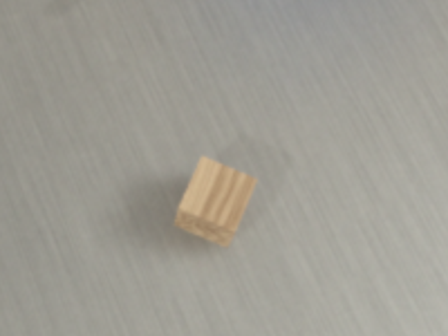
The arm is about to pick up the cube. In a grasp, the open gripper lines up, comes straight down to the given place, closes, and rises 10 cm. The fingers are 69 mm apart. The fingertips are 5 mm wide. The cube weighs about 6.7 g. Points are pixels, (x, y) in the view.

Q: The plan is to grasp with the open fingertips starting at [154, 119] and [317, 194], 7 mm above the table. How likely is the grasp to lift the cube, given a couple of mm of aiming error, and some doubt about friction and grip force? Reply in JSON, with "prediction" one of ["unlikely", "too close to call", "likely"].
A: {"prediction": "unlikely"}
